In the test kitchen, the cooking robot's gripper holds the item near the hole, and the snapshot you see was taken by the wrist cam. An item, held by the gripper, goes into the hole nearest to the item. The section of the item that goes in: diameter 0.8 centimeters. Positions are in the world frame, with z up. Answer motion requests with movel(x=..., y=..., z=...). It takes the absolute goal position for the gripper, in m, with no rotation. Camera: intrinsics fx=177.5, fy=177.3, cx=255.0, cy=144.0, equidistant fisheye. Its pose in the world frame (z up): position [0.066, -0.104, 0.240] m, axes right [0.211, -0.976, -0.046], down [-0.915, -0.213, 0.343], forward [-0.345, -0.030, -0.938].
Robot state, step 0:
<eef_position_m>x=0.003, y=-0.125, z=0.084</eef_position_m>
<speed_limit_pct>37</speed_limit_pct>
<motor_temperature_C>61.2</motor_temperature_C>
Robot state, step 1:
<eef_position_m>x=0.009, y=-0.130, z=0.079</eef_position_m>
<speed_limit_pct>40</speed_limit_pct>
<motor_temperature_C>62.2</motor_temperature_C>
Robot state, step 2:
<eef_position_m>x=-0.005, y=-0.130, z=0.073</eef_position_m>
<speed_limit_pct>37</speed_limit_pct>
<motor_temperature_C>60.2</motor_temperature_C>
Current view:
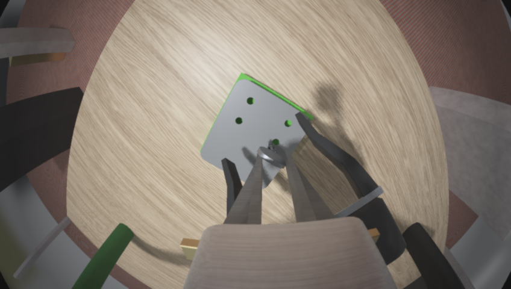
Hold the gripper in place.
movel(x=-0.005, y=-0.130, z=0.073)

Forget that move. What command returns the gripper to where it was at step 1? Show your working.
Now at x=-0.005, y=-0.130, z=0.073
Move by x=0.014, y=0.000, z=0.006
x: -0.005 + 0.014 = 0.009
y: -0.130 + 0.000 = -0.130
z: 0.073 + 0.006 = 0.079
Answer: movel(x=0.009, y=-0.130, z=0.079)
